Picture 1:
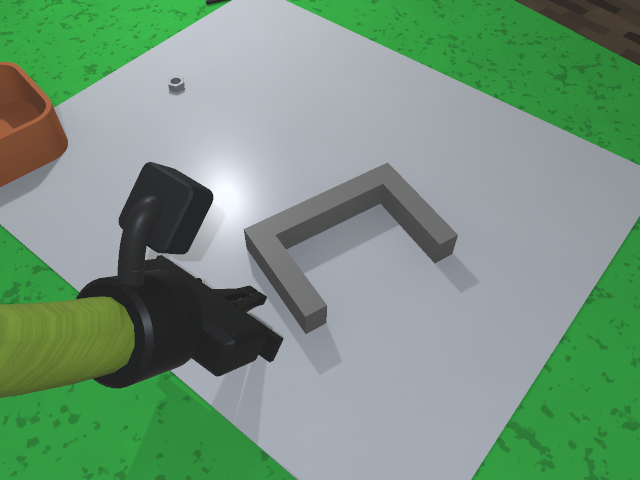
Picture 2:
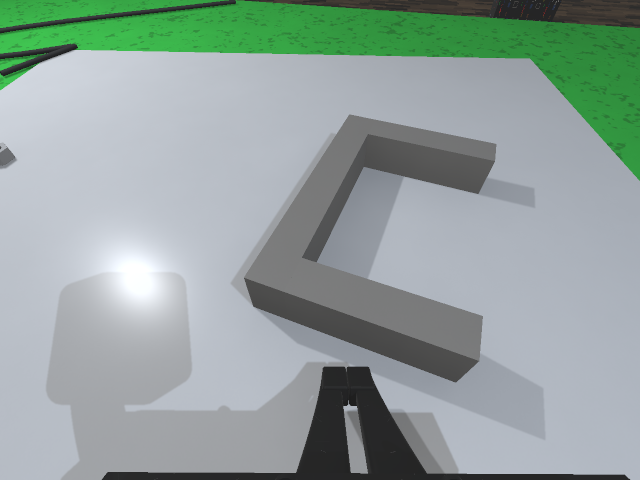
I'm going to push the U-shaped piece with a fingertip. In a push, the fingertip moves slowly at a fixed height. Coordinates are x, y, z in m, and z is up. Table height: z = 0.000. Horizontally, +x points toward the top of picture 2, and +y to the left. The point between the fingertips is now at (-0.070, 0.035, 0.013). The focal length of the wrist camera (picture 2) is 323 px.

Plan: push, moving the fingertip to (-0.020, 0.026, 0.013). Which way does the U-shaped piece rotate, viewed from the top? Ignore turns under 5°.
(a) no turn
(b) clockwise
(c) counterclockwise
a

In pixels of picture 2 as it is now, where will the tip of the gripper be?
(358, 268)

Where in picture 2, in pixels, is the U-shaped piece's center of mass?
(365, 209)
